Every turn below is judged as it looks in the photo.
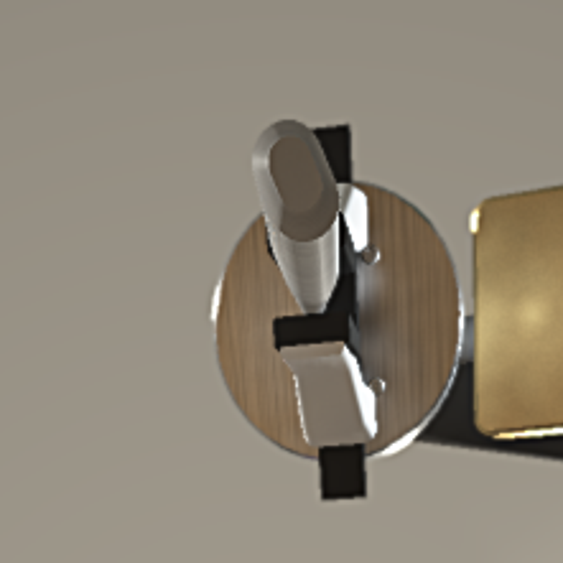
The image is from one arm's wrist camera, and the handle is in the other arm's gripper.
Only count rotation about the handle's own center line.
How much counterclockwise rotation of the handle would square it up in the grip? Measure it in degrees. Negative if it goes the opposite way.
-22
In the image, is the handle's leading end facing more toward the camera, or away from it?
toward
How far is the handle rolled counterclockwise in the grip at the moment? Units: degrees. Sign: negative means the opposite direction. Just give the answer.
22
